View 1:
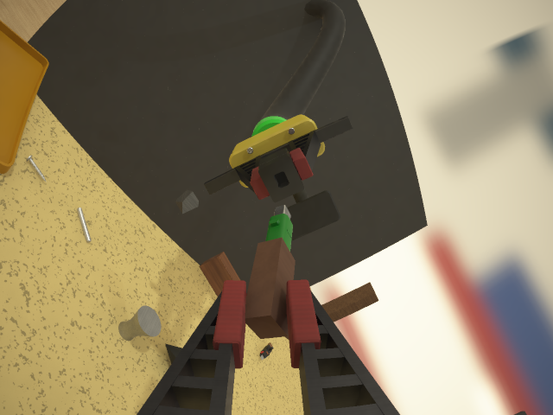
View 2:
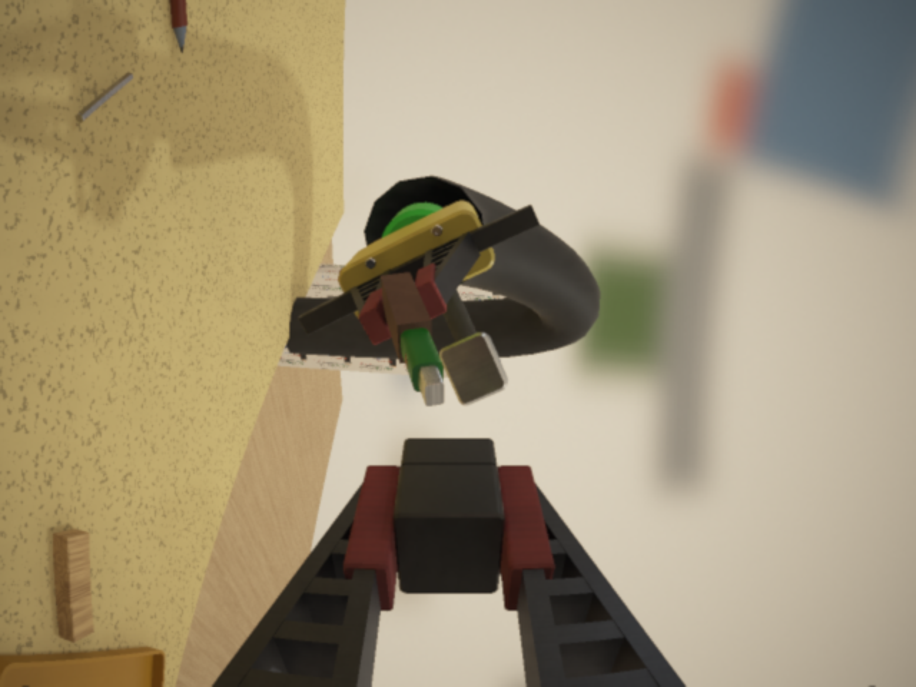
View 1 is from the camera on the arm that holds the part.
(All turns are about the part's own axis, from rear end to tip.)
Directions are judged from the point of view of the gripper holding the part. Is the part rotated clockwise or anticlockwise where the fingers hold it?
anticlockwise
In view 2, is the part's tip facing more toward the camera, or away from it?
toward
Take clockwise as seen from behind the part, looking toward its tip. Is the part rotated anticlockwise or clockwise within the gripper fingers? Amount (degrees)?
25° anticlockwise
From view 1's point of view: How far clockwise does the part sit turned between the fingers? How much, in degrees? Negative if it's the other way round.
-25
